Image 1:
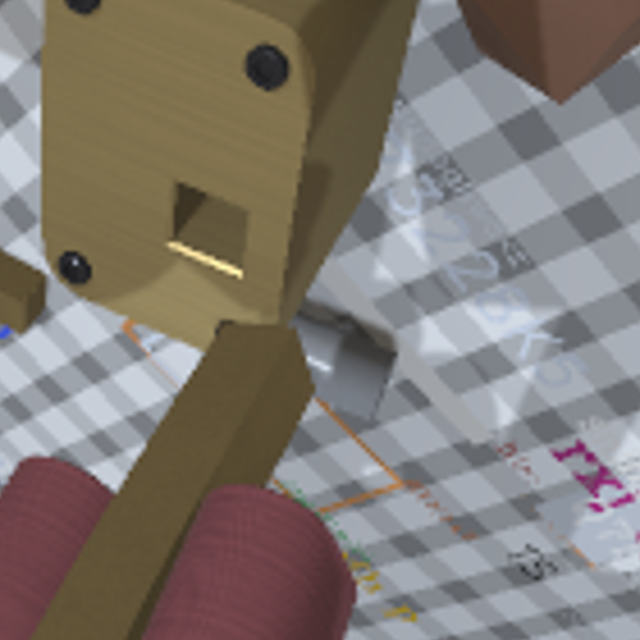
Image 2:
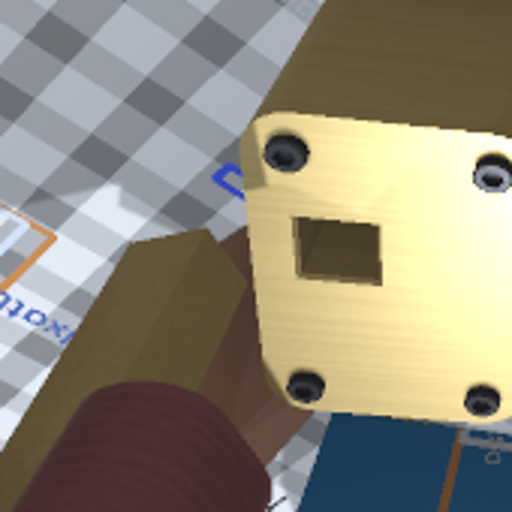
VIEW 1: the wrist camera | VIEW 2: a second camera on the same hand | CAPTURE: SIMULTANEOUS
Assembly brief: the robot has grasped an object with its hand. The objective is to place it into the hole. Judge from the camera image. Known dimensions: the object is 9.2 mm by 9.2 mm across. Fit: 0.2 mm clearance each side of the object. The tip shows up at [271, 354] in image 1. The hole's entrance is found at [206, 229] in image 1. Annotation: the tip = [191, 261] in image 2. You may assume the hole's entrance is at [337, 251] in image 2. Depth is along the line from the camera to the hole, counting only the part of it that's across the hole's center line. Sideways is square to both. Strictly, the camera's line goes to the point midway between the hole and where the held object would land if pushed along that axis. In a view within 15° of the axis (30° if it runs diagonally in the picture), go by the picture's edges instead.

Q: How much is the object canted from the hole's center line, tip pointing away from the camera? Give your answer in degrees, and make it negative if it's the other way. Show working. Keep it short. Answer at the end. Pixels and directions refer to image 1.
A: Tip at [271, 354]
30 mm back along its center line: [160, 550]
If it were straight, that would be at [163, 557]
The difference has a component of 4.2 px toward the camera
At about 4.8 px/mm, that's 4.2 / 4.8 = 0.9 mm
Its rear end leans asin(0.9 / 30) = 2° that way, so its tip points away from the camera
Final answer: +2
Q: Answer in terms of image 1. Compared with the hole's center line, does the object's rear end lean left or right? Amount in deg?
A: 1 degree left
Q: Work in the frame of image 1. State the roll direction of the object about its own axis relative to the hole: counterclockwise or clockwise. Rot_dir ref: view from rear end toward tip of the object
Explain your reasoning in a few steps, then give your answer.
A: Across its tip, its midline runs from [237, 351] to [307, 357]
Matched to the hole, that would run from [235, 339] to [308, 369]
So it's rolled about 23° counterclockwise
Final answer: Counterclockwise
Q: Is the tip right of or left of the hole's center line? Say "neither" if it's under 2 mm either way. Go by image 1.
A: Right
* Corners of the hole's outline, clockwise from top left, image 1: [174, 183], [246, 212], [239, 273], [170, 244]
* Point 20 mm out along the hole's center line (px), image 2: [281, 386]
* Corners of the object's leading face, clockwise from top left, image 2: [131, 241], [208, 225], [249, 281], [175, 296]
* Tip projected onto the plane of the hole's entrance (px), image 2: [223, 205]
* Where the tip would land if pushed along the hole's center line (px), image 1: [300, 304]
